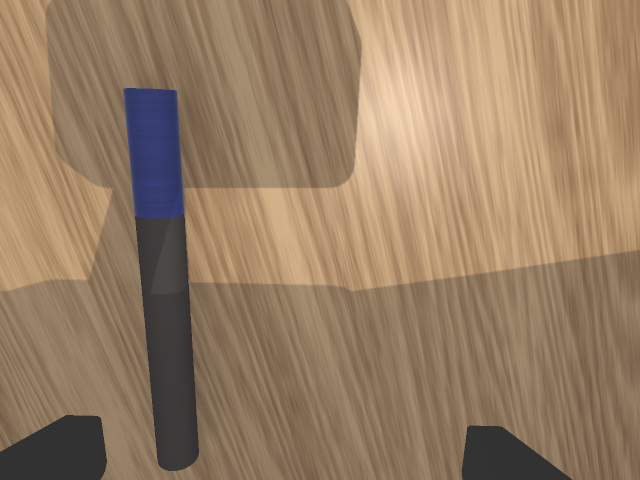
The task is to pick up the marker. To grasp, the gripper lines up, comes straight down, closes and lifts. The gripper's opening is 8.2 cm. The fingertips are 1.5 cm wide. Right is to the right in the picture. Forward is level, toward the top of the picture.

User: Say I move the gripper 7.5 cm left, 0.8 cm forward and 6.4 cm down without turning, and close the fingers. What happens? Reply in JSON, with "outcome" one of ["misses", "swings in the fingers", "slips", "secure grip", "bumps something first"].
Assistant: {"outcome": "secure grip"}
